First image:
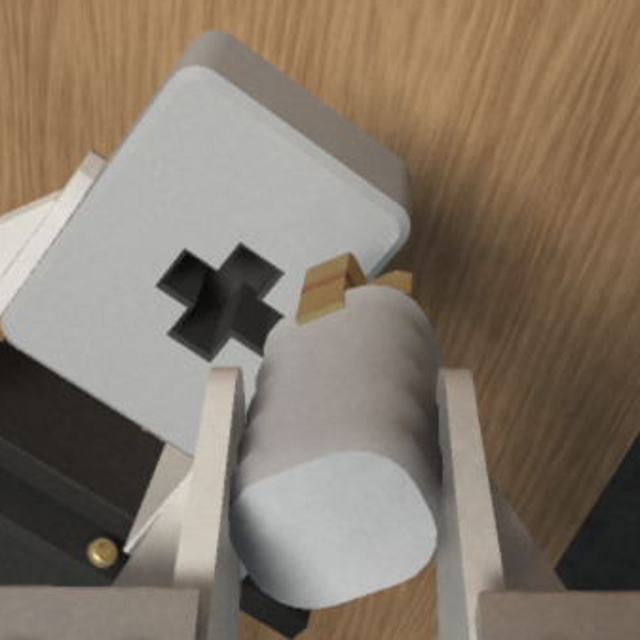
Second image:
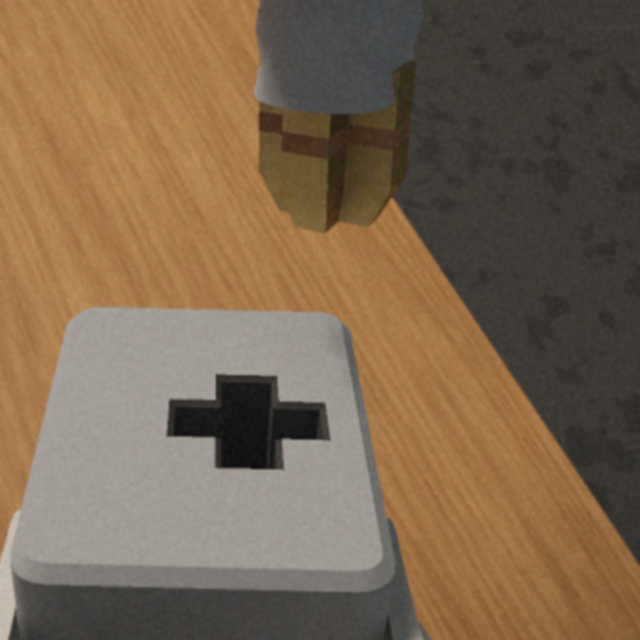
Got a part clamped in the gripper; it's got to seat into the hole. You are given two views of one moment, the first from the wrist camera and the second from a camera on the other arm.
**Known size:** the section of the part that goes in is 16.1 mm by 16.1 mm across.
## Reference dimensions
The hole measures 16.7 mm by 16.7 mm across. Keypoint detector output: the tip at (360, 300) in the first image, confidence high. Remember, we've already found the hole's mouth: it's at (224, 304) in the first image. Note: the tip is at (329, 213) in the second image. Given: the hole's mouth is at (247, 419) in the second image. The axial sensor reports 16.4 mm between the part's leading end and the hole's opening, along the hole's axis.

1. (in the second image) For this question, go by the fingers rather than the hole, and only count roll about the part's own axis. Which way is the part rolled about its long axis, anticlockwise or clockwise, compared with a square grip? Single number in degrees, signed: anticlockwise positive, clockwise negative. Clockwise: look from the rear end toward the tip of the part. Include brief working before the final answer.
Across its tip, its midline runs from (286, 205) to (374, 221)
Square in the fingers, that would run from (298, 199) to (362, 228)
So it's rolled about 26° anticlockwise
Final answer: 26
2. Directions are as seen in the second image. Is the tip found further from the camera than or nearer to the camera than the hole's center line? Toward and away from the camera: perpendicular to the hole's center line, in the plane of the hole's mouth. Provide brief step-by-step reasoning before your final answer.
The second image: tip at (329, 213), hole at (247, 419)
The first image: tip at (360, 300), hole at (224, 304)
Let g be the gap along the axis, d the offset away from the second image's camera, and s the offset to the right in the second image
s ≈ 7.6 mm
In the second image it looks 24.9 mm out along the axis: 0.81 g + 0.59 d - 0.02 s = 24.9
In the first image it looks -4.9 mm out along the axis: 0.49 g - 0.79 d + 0.37 s = -4.9
Solving: g = 16.4 mm, d = 19.9 mm
Final answer: further
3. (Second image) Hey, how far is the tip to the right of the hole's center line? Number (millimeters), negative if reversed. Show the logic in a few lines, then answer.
Tip at (329, 213), hole at (247, 419)
Gap along the axis ≈ 16.4 mm
Pushed straight in, it lands at (318, 331)
Its miss has a component of 63.1 px to the right
Scale that way ≈ 8.33 px/mm
Offset = 63.1 / 8.33 = 7.6 mm
Final answer: 7.6
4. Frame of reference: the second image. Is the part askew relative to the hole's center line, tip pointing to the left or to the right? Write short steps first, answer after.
Tip at (329, 213)
20 mm back along its center line: (338, 38)
If it were straight, that would be at (345, 40)
The difference has a component of 7.7 px to the left
At about 9.36 px/mm, that's 7.7 / 9.36 = 0.8 mm
Its rear end leans asin(0.8 / 20) = 2° that way, so its tip points to the right
Final answer: right
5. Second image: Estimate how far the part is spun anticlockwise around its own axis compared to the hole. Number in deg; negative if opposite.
-27
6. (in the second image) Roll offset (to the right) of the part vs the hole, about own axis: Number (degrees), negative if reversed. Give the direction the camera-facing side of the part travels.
-27
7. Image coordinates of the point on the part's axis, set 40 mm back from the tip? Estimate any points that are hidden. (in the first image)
(336, 491)
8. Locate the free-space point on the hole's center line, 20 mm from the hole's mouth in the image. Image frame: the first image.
(201, 382)
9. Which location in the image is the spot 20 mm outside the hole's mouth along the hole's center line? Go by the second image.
(256, 259)
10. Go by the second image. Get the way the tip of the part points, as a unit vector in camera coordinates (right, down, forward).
[0.02, 0.83, 0.55]
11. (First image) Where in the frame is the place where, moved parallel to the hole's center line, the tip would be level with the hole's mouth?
(365, 241)
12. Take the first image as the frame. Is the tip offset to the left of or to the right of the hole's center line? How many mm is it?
right, 16.9 mm
